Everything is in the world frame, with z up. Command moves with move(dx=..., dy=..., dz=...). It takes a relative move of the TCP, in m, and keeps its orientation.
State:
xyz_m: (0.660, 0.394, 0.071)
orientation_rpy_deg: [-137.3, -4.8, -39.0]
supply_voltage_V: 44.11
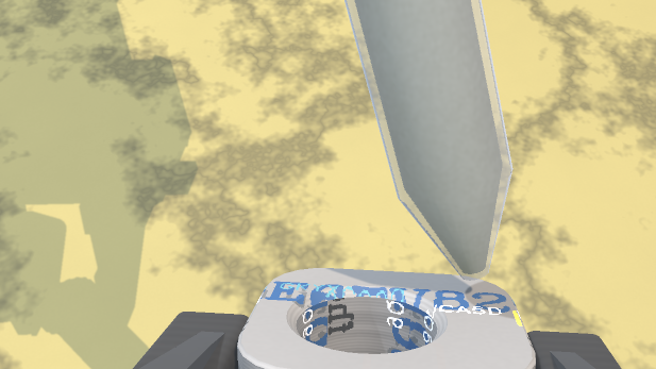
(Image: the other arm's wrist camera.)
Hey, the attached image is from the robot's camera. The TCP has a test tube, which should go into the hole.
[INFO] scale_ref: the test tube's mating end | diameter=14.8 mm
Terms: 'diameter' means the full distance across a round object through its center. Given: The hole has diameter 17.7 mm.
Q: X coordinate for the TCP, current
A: 0.660
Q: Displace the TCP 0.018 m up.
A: move(dx=0.000, dy=0.000, dz=0.018)
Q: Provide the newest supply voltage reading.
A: 44.11 V
